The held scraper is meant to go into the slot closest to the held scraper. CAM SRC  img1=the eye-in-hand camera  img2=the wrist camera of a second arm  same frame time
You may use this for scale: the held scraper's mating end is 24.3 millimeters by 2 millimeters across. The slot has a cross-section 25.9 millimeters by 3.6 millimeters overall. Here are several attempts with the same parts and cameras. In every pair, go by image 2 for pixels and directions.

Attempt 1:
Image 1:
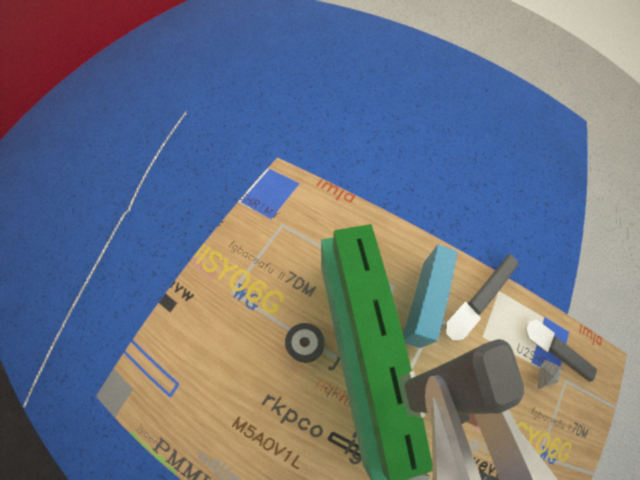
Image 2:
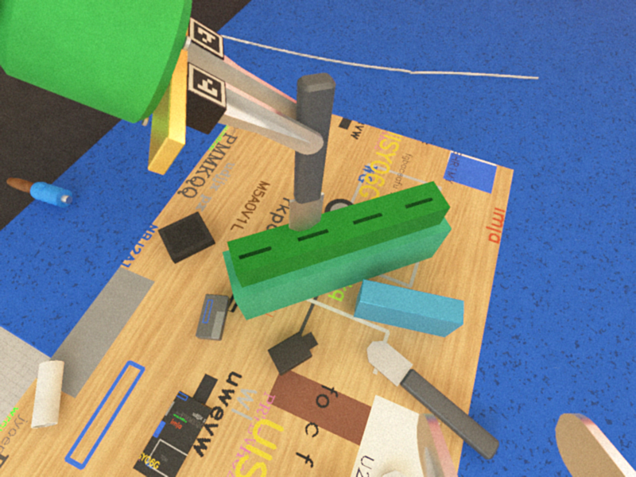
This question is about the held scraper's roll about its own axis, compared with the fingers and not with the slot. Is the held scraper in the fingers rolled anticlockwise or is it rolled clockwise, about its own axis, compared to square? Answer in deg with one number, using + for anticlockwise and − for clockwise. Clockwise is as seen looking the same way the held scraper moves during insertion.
11

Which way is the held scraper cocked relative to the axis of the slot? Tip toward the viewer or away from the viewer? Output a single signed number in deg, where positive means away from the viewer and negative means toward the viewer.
-4

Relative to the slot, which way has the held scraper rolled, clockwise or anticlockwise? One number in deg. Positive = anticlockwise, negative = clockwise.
0
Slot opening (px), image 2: (313, 235)
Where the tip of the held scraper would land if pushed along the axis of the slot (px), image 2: (304, 237)
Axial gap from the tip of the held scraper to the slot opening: 12.0 mm

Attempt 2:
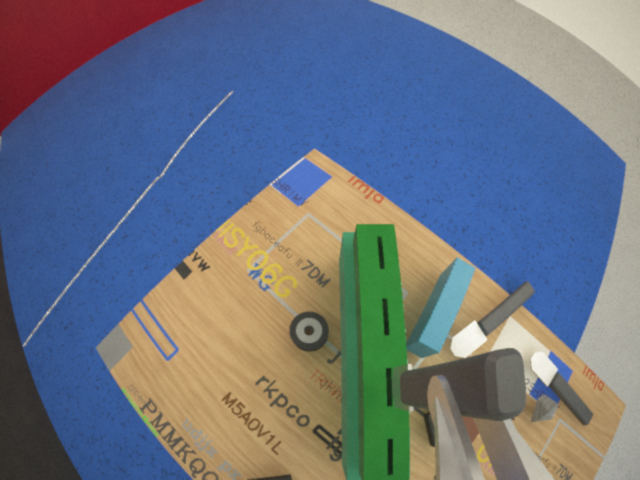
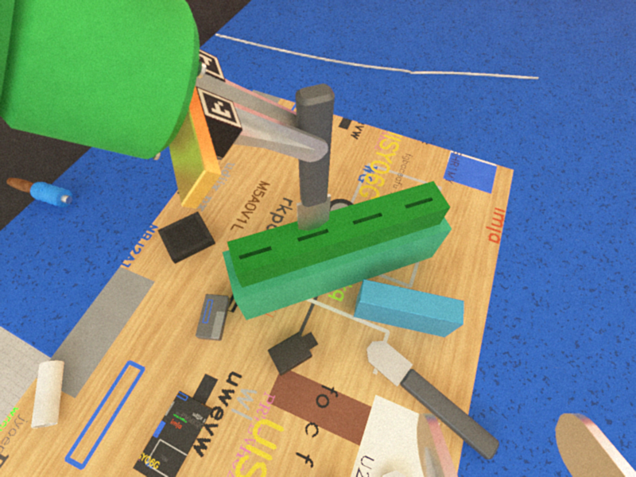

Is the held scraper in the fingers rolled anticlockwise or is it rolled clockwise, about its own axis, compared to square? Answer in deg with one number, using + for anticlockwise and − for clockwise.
0

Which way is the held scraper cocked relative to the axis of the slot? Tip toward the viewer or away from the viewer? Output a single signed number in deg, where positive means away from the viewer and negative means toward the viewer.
0

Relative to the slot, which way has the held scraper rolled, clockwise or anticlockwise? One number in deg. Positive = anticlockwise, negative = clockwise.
0
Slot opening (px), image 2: (313, 235)
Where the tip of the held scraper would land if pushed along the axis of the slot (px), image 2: (313, 235)
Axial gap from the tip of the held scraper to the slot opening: 10.3 mm

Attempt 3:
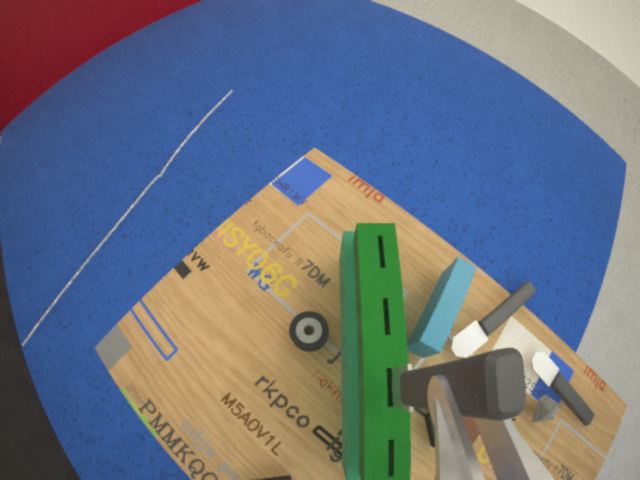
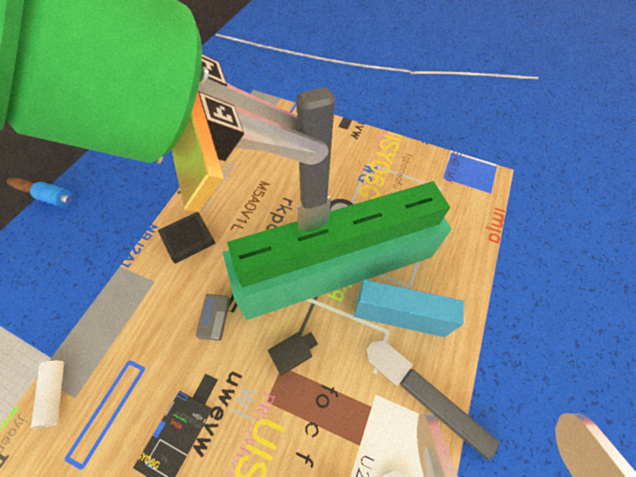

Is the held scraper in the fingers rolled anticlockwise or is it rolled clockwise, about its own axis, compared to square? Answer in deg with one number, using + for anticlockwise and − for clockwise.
0

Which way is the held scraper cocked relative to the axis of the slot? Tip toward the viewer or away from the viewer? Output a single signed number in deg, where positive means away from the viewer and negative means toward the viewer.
0

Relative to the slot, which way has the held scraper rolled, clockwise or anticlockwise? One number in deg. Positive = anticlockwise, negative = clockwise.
0
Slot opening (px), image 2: (313, 235)
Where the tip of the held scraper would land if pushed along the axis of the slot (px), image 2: (313, 235)
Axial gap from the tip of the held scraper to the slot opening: 8.1 mm

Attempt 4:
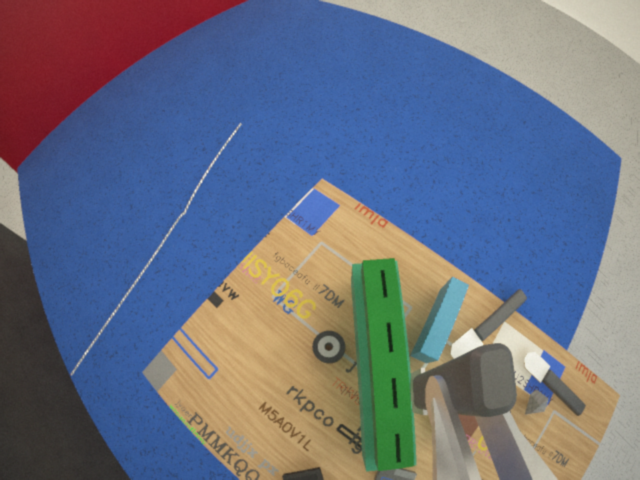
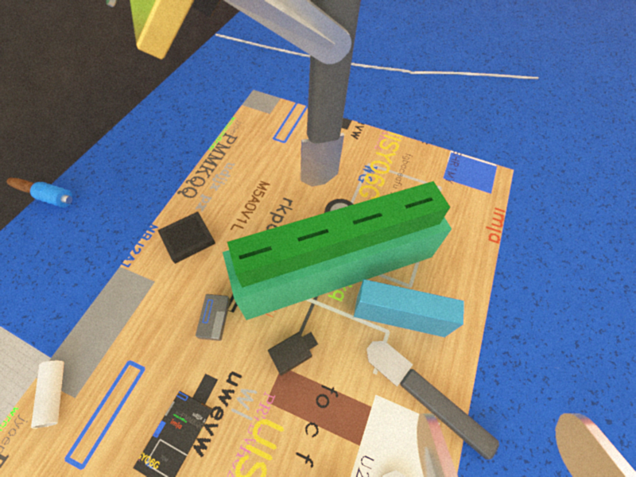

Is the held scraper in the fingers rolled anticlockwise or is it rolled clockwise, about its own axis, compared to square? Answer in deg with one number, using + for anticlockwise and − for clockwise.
0

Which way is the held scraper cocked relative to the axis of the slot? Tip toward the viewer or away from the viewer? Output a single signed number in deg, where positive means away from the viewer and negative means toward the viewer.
-4

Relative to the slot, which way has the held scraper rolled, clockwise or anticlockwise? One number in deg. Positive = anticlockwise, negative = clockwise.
-2
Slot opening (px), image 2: (313, 235)
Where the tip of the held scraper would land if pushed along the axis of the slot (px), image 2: (316, 234)
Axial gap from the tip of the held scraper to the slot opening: 64.9 mm

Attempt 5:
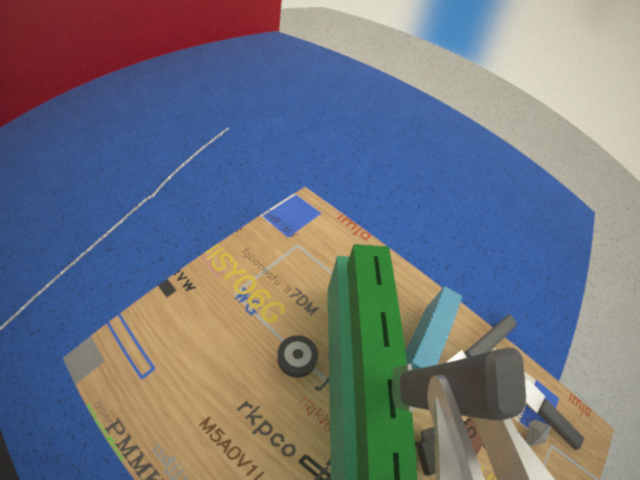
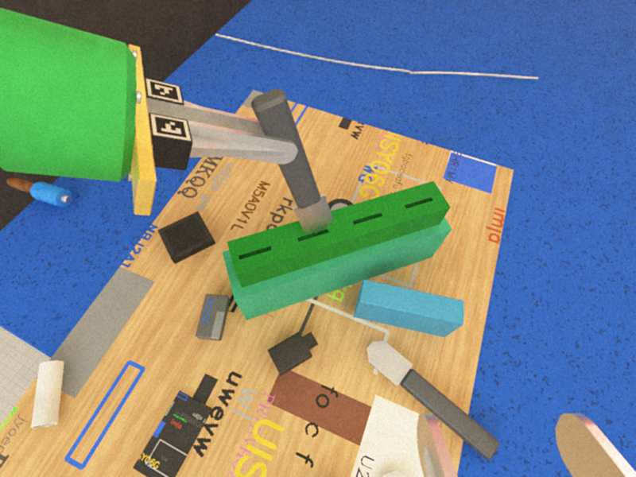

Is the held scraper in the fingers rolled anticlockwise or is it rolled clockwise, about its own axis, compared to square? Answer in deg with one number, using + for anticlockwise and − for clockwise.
0

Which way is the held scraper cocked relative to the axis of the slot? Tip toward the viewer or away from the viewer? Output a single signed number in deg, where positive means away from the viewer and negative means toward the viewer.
-2

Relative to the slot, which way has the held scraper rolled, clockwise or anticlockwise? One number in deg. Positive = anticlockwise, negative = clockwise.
0
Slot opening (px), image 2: (313, 235)
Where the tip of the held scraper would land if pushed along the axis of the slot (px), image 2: (320, 232)
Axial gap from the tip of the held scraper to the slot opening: 3.9 mm

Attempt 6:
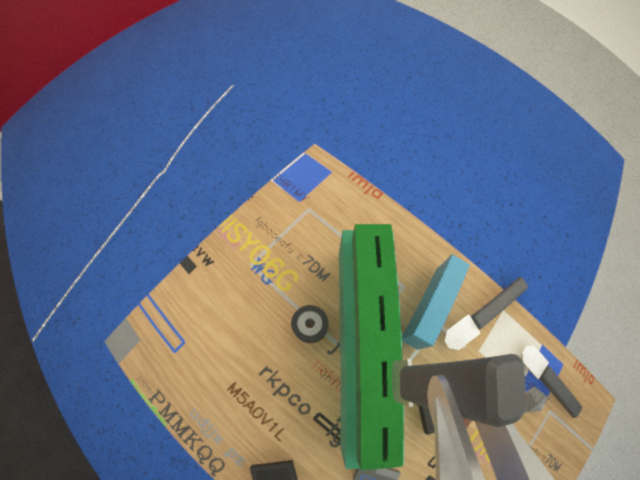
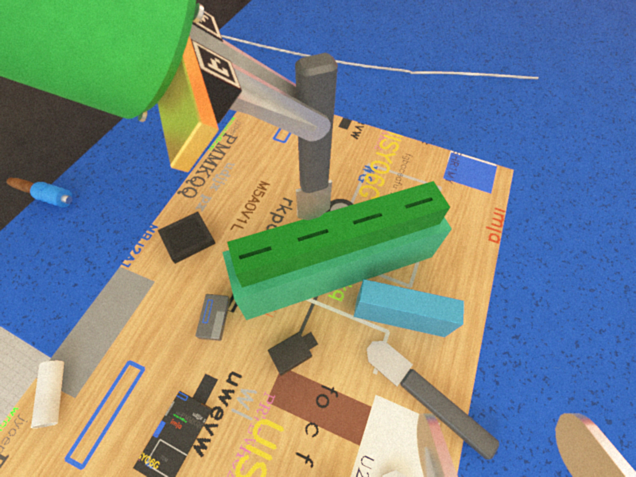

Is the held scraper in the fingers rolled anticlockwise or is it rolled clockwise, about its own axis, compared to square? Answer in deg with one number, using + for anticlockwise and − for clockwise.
0

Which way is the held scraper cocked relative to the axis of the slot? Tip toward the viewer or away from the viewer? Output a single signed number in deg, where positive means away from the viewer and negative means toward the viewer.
0

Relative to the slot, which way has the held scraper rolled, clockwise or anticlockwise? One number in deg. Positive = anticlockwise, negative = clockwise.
0
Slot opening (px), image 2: (313, 235)
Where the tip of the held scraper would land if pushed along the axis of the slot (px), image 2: (313, 234)
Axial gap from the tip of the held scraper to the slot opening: 25.4 mm
